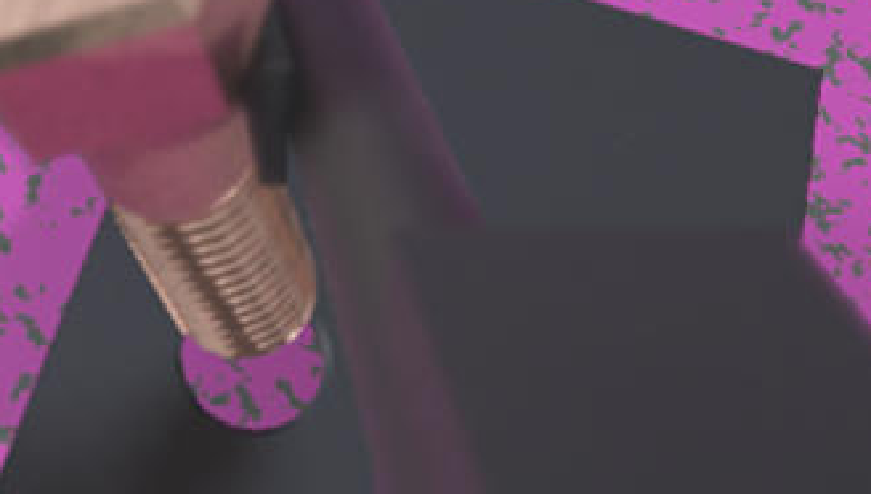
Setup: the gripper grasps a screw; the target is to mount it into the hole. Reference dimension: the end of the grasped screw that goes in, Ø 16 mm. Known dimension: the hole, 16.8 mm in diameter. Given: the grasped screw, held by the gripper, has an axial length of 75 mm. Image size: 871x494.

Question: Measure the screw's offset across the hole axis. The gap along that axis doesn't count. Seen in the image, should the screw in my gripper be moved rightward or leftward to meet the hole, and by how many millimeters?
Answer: Rightward, 2.5 mm

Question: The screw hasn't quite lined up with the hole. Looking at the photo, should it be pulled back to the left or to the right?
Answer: It should be pulled back to the right.

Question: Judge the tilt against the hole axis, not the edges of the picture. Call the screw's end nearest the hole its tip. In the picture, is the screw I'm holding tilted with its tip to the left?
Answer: No

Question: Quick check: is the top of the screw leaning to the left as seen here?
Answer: Yes.

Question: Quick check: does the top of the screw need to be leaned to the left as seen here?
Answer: No.

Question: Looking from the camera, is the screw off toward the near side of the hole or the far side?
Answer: Near side
